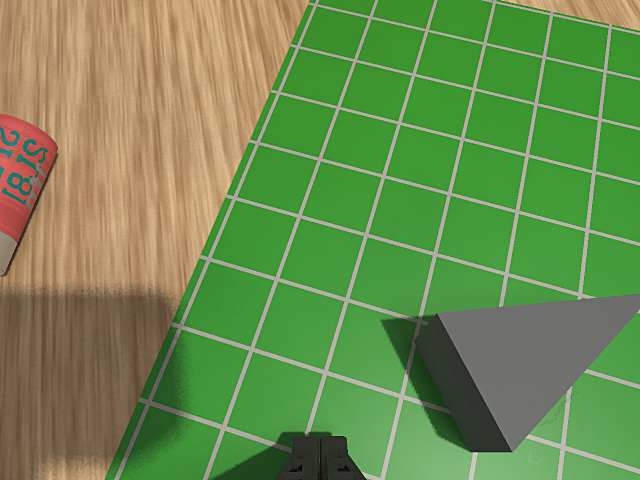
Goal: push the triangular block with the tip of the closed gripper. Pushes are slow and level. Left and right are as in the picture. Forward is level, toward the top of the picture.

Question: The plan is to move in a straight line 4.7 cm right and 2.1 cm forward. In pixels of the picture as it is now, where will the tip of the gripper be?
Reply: [473, 379]

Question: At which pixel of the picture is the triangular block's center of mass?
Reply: [511, 360]

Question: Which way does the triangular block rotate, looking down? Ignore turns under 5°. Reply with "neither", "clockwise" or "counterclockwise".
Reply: neither

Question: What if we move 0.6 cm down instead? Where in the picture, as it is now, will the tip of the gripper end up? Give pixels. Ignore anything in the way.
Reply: [319, 454]

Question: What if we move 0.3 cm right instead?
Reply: [328, 453]

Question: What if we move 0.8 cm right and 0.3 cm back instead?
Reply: [346, 463]
